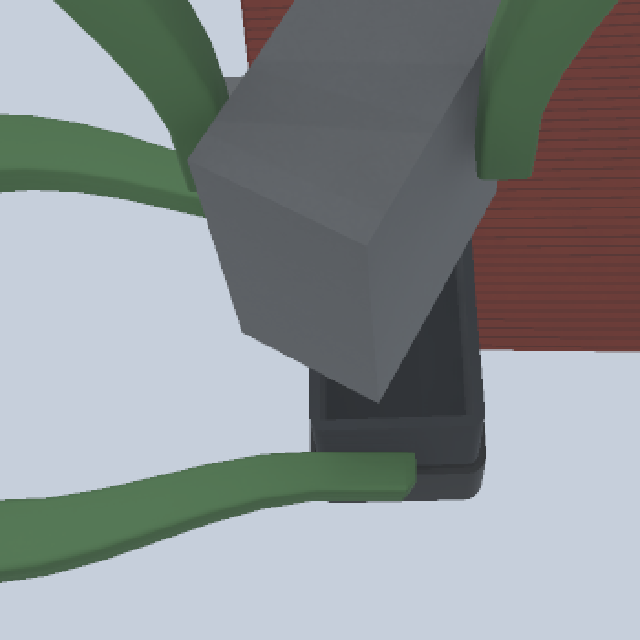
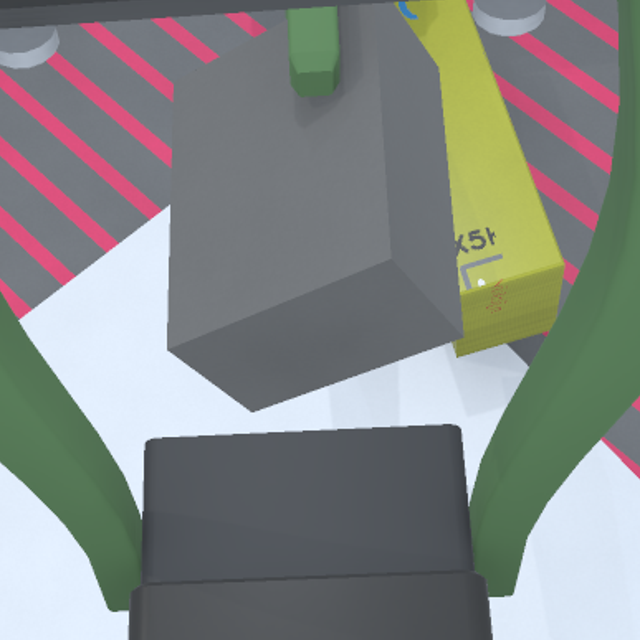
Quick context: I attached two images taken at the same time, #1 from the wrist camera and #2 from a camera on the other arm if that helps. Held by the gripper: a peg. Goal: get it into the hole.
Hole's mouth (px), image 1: (391, 300)
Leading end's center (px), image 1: (371, 260)
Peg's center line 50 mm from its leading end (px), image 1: (360, 103)
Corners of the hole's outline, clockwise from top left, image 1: (316, 196), (457, 191), (474, 415), (320, 419)
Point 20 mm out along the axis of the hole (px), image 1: (390, 254)
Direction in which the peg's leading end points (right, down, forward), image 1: [0.08, 0.47, 0.88]
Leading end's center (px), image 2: (314, 343)
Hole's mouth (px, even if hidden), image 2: (304, 478)
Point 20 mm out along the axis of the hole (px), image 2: (300, 370)
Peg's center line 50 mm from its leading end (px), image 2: (306, 108)
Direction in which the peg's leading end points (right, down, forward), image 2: [0.01, 0.92, -0.40]
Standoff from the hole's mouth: 23.0 mm
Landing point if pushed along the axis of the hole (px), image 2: (319, 468)
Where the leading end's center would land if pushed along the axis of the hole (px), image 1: (374, 313)

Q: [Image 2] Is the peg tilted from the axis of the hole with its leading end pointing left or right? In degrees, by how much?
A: 0°

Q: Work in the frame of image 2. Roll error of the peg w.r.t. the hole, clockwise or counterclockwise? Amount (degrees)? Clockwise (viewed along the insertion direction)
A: Clockwise, 30°

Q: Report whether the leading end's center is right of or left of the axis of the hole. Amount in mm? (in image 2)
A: Right, 2.4 mm

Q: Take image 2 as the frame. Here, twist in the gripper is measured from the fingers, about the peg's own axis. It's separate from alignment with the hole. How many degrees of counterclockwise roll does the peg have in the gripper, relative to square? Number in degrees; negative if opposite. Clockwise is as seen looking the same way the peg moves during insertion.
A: -30

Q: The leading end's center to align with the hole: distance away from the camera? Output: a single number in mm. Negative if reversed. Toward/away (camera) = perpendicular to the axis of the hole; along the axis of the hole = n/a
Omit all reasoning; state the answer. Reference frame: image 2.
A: 3.1

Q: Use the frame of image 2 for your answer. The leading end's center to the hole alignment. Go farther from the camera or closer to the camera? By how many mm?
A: Farther, 3.1 mm

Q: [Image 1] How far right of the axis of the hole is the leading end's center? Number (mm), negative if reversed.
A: -3.1
